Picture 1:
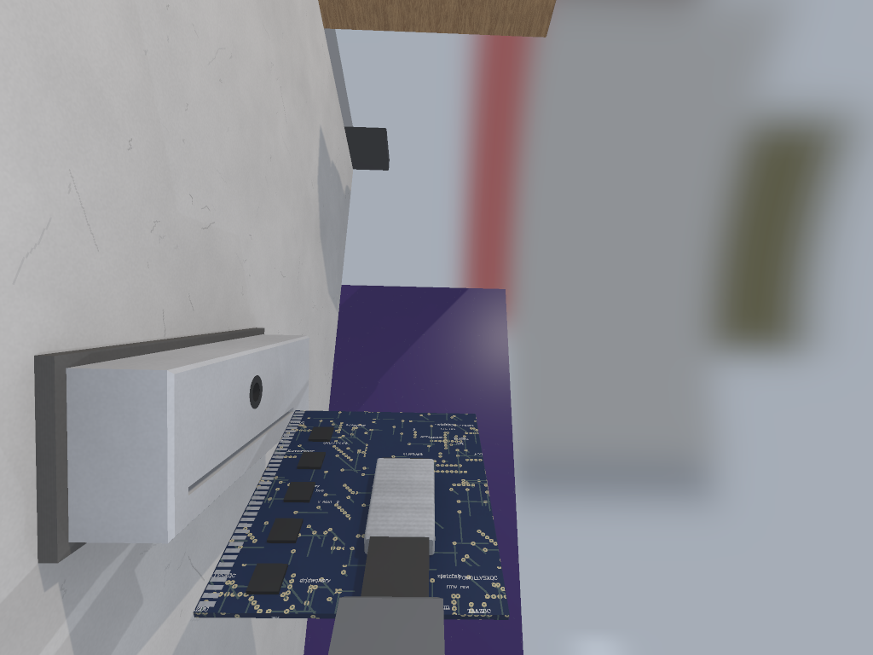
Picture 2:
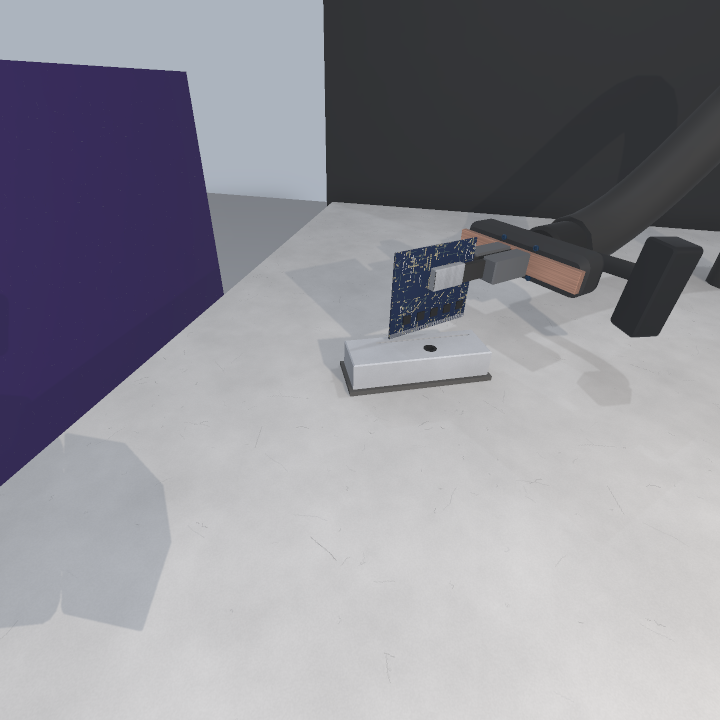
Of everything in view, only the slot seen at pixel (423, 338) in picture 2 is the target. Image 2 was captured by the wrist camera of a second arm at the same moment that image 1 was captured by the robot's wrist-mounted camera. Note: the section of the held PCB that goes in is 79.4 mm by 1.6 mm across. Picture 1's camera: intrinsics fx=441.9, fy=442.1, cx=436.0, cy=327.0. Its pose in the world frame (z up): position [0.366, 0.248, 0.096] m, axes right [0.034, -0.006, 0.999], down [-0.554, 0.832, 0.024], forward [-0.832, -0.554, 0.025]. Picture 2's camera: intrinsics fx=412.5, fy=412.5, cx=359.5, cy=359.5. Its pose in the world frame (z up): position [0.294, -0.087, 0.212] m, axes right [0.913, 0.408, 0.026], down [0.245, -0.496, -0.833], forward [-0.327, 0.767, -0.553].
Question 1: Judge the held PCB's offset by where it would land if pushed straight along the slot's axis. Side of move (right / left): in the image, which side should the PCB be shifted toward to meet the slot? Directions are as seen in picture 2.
Left
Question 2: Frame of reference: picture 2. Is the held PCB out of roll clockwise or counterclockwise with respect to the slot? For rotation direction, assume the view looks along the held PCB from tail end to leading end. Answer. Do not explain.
counterclockwise
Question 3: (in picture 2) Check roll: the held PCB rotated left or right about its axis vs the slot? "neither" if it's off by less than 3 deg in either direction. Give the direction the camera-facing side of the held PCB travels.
right
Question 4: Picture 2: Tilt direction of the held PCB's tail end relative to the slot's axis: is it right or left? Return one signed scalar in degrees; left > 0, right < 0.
0
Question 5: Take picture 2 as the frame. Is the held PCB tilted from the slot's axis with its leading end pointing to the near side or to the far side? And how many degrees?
0 deg
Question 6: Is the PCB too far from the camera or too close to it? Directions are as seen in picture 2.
Too far from the camera, by 14 mm.
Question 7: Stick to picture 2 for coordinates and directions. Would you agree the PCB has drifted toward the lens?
No
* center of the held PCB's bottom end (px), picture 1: [258, 485]
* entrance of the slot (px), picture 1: [255, 438]
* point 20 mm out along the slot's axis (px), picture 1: [319, 440]
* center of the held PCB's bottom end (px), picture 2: [427, 327]
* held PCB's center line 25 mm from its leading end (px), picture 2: [431, 299]
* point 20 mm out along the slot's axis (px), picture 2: [426, 316]
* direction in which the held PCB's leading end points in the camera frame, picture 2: [-0.03, 0.83, 0.55]
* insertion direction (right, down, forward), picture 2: [-0.03, 0.83, 0.55]
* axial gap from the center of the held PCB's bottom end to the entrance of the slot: 3 mm
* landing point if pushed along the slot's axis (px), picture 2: [426, 330]
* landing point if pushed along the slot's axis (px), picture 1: [246, 485]
